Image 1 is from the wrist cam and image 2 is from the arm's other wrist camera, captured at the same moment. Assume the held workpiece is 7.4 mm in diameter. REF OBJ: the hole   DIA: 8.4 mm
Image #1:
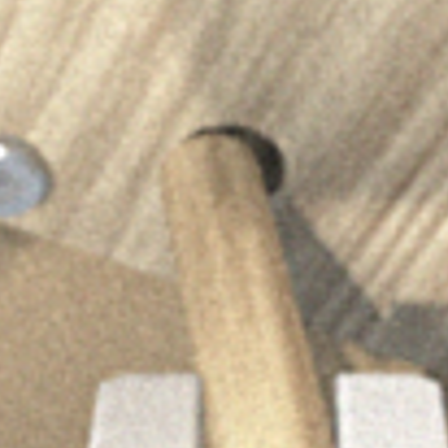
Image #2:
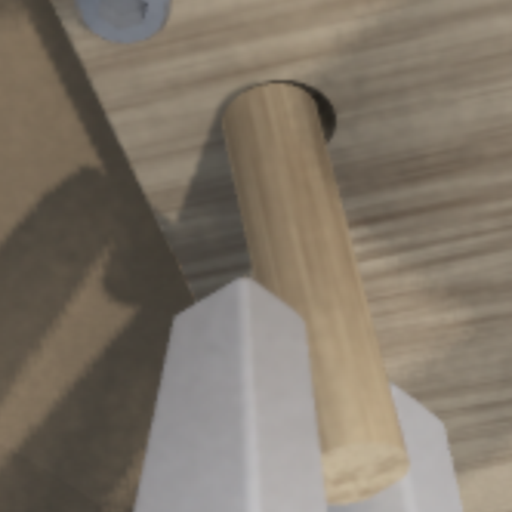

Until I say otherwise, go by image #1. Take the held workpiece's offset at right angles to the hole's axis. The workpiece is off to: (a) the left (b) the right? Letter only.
a

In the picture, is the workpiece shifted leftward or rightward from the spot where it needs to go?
It's shifted leftward.

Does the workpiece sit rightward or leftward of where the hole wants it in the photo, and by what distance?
Leftward, 1.5 mm

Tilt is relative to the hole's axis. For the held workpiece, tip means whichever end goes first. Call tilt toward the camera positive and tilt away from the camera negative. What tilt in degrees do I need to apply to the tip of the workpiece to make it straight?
+5°

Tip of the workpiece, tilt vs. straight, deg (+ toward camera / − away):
-5°

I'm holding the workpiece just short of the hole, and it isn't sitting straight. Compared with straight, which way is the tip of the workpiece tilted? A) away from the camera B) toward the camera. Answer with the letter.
A

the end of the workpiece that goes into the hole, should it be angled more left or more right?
right

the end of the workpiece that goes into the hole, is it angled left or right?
left
